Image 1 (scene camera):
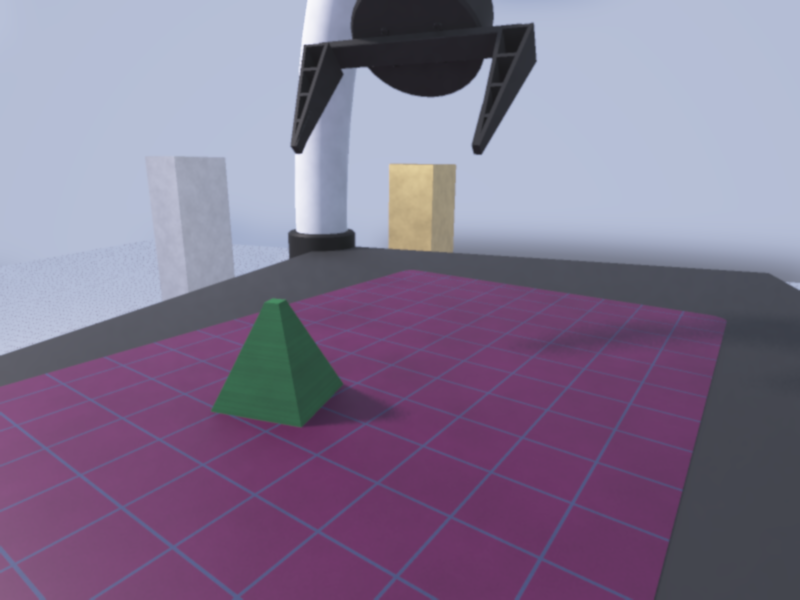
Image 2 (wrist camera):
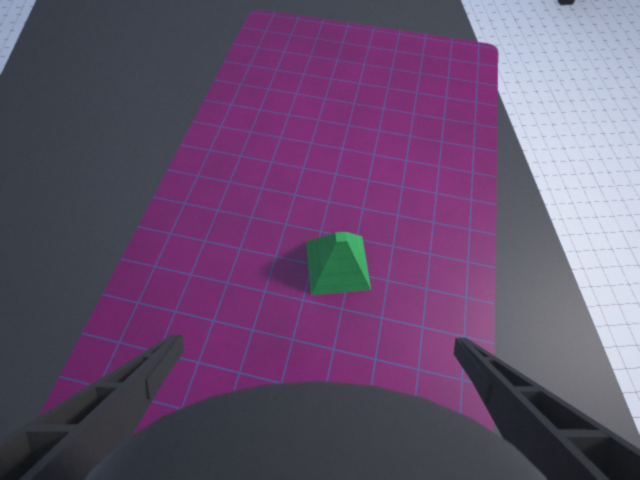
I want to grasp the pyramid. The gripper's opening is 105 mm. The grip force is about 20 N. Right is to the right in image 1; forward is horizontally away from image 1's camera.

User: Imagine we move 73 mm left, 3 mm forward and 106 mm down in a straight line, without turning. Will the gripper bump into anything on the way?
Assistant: No.
